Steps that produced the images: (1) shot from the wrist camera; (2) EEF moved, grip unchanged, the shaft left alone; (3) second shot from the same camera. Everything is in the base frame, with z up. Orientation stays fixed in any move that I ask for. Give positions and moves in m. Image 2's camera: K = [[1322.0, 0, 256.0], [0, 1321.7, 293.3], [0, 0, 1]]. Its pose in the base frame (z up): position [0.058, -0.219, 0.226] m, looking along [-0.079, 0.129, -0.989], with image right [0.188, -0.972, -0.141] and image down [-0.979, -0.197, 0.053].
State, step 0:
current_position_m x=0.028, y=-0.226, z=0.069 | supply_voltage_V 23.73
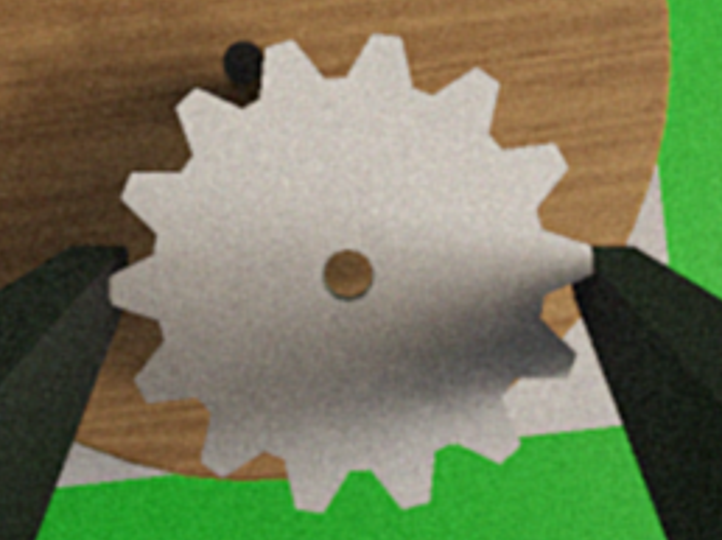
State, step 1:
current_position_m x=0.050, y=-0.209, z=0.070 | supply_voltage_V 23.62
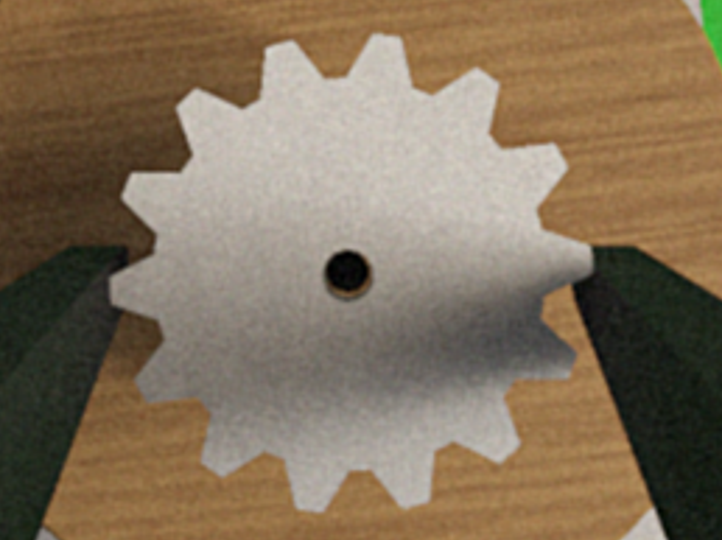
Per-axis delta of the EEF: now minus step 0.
x=0.022, y=0.017, z=0.001

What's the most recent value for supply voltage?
23.62 V
